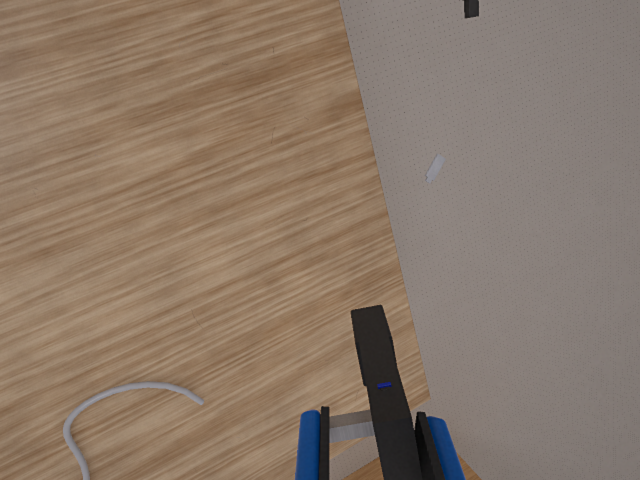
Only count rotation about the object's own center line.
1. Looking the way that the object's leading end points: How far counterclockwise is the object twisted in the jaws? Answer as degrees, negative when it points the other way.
15
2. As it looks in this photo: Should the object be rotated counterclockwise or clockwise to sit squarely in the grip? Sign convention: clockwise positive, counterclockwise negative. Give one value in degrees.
15
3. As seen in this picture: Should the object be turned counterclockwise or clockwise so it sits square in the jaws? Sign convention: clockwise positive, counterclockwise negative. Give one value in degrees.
15
